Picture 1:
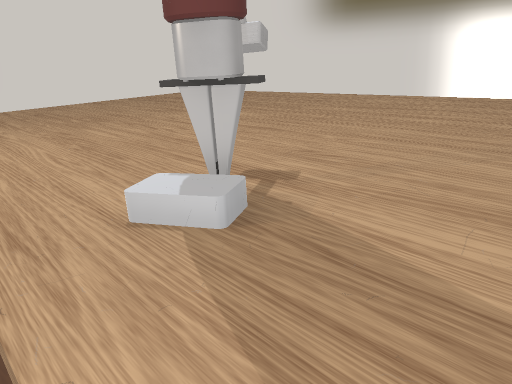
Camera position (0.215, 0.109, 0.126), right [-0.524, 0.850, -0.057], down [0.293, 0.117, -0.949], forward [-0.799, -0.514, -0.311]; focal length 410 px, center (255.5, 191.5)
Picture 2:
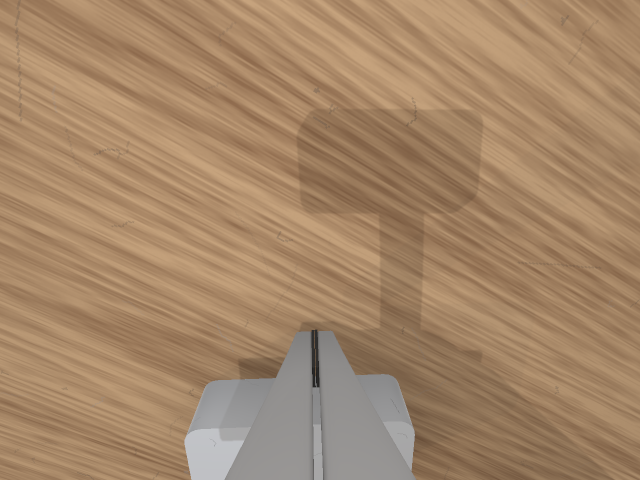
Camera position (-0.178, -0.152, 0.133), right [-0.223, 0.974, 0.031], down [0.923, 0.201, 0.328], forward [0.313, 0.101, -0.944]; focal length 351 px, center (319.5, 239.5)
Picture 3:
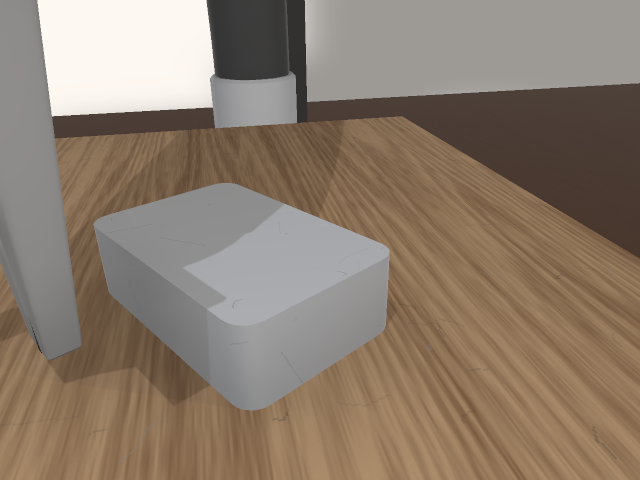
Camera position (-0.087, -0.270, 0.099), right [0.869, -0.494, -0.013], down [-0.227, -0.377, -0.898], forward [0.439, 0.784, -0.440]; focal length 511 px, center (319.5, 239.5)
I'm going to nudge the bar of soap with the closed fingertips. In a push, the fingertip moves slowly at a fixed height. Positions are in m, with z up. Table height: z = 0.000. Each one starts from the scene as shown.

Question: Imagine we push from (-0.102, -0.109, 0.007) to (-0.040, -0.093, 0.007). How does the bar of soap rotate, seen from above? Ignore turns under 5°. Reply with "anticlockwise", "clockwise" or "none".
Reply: clockwise

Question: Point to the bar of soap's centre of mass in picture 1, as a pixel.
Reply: (188, 198)

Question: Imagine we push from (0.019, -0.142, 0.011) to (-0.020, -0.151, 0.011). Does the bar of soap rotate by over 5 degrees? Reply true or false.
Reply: true

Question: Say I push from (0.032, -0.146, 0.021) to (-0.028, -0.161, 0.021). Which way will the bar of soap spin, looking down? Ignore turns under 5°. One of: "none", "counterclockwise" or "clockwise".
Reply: clockwise

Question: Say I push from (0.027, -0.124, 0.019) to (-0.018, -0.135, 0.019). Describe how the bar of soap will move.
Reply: It slides, and turns clockwise by about 10° (seen from above).
